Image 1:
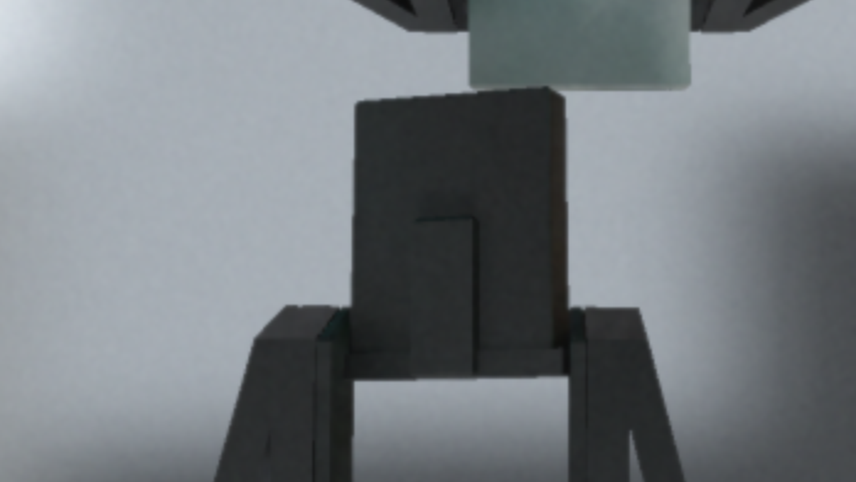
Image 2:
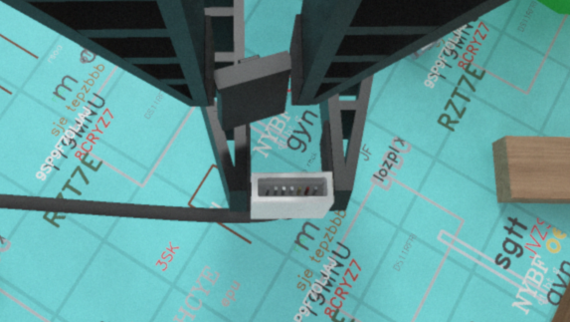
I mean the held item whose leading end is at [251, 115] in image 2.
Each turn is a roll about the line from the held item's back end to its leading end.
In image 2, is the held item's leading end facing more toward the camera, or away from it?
away

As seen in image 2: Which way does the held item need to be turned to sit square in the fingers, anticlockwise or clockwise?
clockwise

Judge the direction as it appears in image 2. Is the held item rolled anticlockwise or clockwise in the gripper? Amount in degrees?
anticlockwise, 18°

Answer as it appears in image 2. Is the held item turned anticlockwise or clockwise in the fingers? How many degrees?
anticlockwise, 18°
